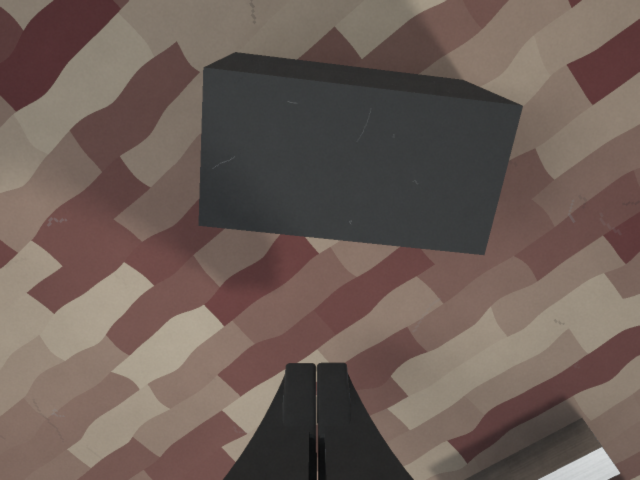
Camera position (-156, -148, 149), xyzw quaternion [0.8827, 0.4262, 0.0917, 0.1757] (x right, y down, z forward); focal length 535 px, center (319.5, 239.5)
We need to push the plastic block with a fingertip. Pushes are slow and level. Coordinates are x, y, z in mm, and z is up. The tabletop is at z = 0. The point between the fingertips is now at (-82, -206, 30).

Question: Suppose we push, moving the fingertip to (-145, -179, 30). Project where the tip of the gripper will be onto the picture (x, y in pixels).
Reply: (236, 148)

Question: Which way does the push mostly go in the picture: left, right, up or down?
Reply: up

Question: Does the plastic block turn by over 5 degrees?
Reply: Yes.

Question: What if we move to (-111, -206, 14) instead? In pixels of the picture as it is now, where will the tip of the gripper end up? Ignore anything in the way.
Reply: (252, 286)

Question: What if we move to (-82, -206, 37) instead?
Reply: (316, 405)
